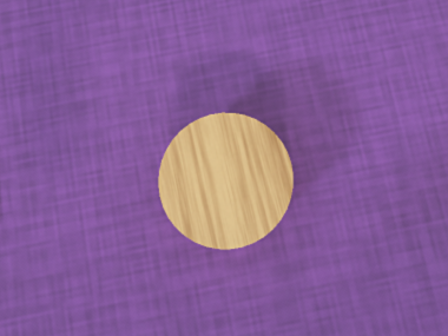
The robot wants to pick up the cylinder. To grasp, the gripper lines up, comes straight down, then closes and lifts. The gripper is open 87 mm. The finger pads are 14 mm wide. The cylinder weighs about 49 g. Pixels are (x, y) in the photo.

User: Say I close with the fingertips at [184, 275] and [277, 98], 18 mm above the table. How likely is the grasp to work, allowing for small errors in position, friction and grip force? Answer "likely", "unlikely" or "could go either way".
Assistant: likely
